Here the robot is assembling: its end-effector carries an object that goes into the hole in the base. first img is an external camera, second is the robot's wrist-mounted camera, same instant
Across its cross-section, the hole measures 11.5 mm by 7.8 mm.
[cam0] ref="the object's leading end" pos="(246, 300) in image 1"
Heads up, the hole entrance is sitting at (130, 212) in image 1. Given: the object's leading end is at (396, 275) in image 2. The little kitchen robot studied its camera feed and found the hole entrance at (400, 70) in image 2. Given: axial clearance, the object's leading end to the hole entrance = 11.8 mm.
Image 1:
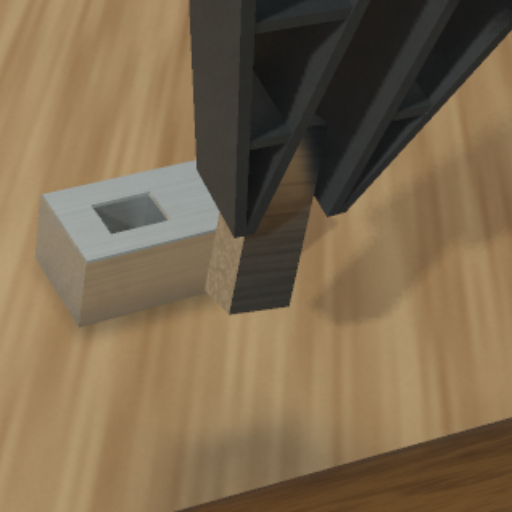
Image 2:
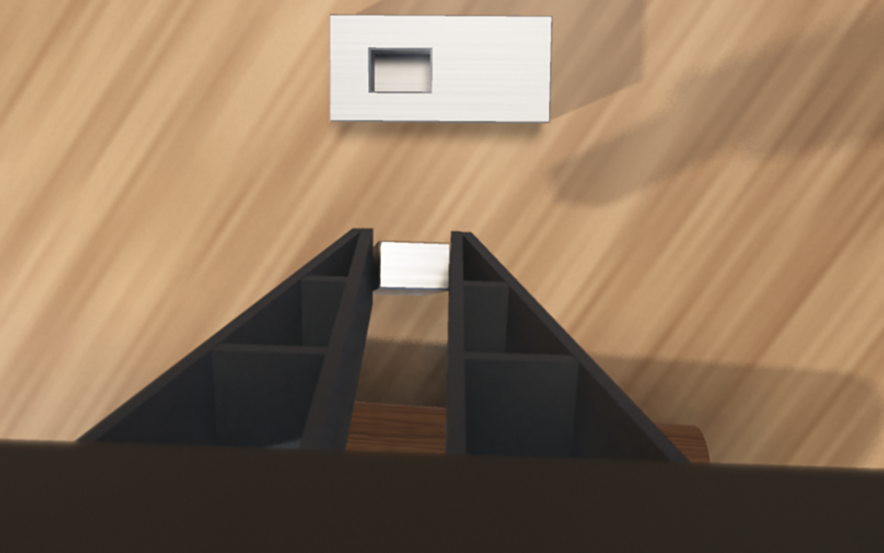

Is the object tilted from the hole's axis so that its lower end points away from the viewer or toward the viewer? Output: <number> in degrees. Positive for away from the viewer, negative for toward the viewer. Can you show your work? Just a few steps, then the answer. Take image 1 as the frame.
Lower end at (246, 300)
10 mm back along its center line: (257, 244)
If it were straight, that would be at (256, 252)
The difference has a component of 9.8 px away from the viewer
At about 4.18 px/mm, that's 9.8 / 4.18 = 2.3 mm
Its tail end leans asin(2.3 / 10) = 13° that way, so its lower end points toward the viewer
Final answer: -13
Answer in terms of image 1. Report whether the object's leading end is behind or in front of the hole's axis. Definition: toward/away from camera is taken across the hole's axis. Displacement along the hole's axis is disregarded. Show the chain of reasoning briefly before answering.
Lower end at (246, 300), hole at (130, 212)
Gap along the axis ≈ 11.8 mm
Pushed straight in, it lands at (234, 353)
Its miss has a component of 119.5 px toward the viewer
Scale that way ≈ 3.85 px/mm
Offset = 119.5 / 3.85 = 31.0 mm
Final answer: In front
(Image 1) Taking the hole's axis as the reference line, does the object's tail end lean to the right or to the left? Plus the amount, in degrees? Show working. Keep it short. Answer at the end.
Lower end at (246, 300)
10 mm back along its center line: (257, 244)
If it were straight, that would be at (256, 252)
The difference has a component of 0.4 px to the right
At about 6.56 px/mm, that's 0.4 / 6.56 = 0.1 mm
Its tail end leans asin(0.1 / 10) = 1° that way, so its lower end points to the left
Final answer: 1° right
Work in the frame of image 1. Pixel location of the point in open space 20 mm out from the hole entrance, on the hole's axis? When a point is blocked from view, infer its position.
(143, 124)
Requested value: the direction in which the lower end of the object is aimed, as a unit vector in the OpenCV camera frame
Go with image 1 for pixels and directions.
[-0.13, 0.92, 0.37]
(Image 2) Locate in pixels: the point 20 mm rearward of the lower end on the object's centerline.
(407, 269)
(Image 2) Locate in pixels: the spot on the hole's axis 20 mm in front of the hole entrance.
(394, 63)
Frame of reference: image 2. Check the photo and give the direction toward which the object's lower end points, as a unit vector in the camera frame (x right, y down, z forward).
[-0.13, 0.05, 0.99]
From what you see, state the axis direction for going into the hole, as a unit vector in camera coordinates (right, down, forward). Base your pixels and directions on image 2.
[0.01, -0.14, 0.99]
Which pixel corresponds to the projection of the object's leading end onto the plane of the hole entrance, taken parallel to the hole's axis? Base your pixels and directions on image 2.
(399, 266)
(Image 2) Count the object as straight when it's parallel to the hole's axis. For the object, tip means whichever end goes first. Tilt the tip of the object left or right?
Right
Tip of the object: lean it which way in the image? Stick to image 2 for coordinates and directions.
Right
